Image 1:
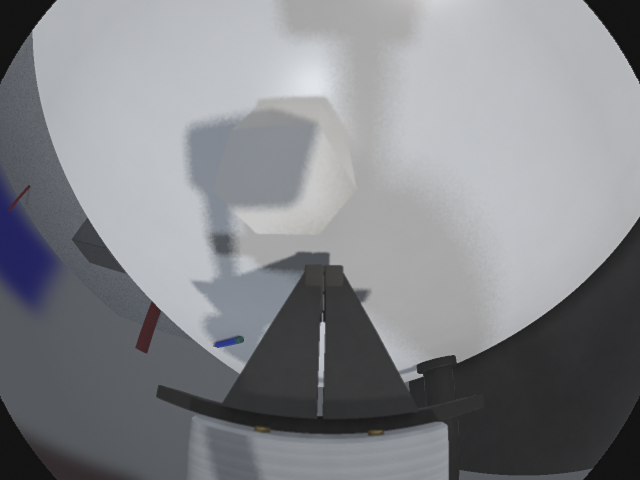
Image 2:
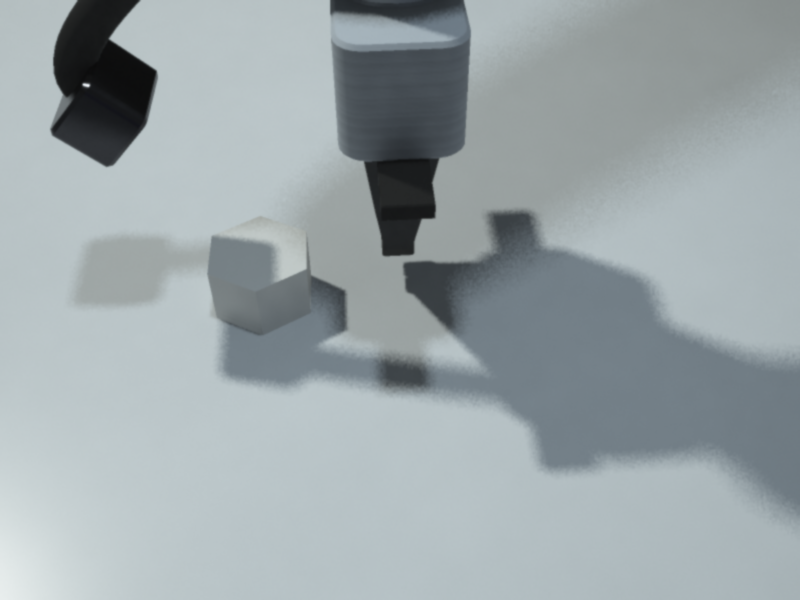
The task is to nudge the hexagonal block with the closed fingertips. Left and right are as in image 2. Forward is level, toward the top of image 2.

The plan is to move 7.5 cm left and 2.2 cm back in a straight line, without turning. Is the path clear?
No
